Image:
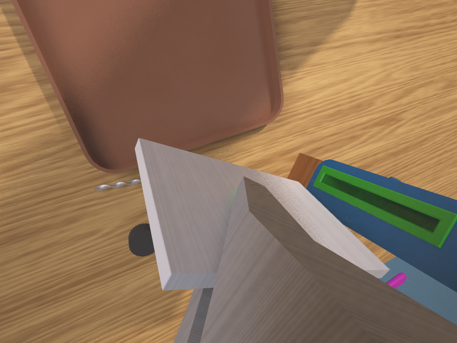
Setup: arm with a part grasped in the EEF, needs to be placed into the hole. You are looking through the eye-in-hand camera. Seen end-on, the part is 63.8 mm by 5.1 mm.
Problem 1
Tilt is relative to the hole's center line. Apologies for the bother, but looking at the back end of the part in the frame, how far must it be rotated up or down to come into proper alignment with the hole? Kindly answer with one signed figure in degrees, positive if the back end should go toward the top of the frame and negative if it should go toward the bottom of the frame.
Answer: +6°
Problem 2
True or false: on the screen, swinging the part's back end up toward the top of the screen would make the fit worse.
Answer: False
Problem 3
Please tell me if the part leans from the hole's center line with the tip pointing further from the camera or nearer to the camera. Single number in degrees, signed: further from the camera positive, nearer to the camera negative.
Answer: 6
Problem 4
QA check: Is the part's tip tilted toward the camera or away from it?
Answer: The tip is tilted 6° away from the camera.
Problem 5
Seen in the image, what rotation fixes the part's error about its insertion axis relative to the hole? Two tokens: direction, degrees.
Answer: anticlockwise 14
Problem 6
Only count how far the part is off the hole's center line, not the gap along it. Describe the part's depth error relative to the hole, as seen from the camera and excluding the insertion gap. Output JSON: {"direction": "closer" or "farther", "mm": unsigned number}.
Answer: {"direction": "farther", "mm": 3.0}
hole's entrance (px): (366, 196)
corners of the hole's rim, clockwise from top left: (324, 173), (439, 219), (432, 232), (320, 181)
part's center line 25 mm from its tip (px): (300, 215)
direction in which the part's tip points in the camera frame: [0.81, 0.20, 0.55]
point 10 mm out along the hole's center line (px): (355, 190)
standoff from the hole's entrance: 12.1 mm
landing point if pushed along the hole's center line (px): (347, 226)
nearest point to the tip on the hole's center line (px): (352, 189)
